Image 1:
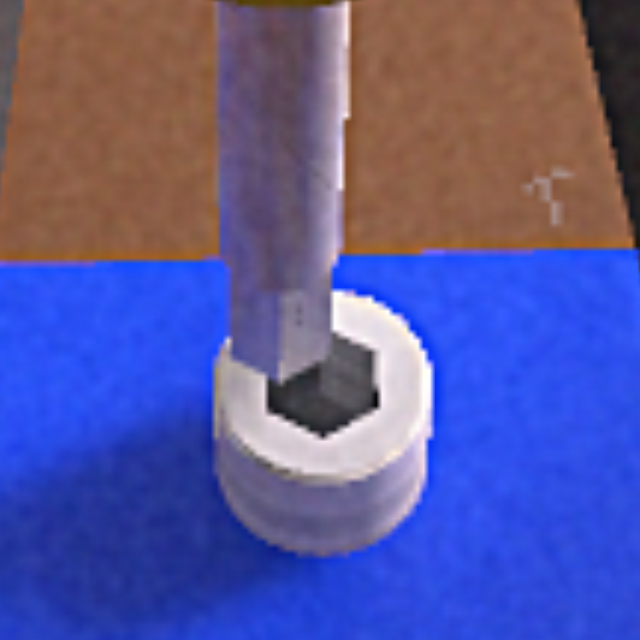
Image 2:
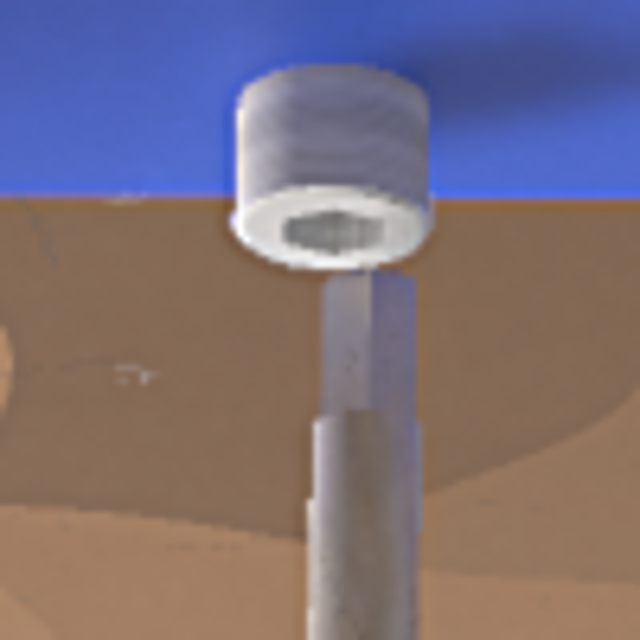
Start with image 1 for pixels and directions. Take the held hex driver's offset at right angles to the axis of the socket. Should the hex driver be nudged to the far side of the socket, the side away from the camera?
No

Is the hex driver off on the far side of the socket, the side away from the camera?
Yes

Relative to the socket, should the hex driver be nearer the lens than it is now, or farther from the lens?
Nearer

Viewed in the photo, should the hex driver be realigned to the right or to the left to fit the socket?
Right

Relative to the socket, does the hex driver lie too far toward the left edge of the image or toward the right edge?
It lies too far toward the left edge.
